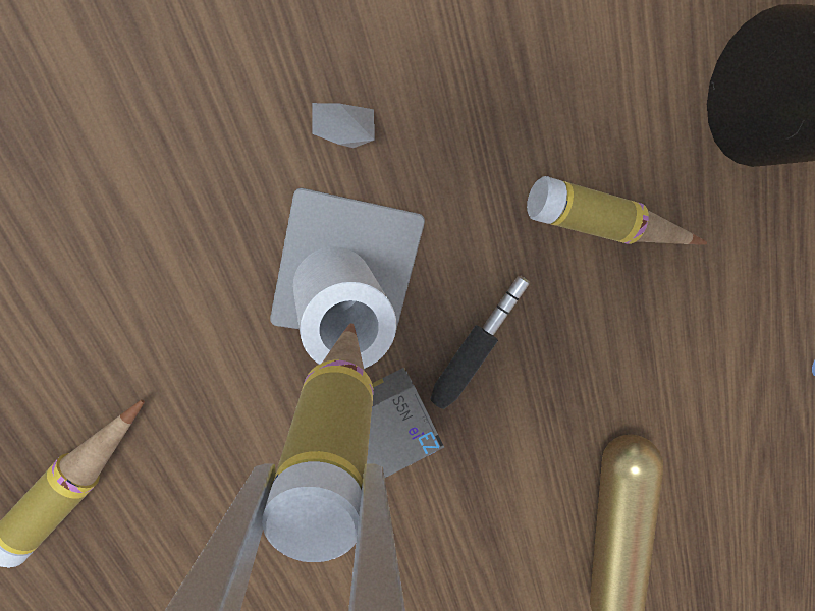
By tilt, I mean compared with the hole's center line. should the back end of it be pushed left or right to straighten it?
right

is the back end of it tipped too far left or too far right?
left

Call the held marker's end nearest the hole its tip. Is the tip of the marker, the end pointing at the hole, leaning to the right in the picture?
Yes

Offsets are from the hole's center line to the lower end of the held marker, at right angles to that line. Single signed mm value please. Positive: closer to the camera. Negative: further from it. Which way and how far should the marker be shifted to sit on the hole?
-3.6

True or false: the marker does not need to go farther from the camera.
False

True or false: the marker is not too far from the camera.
True
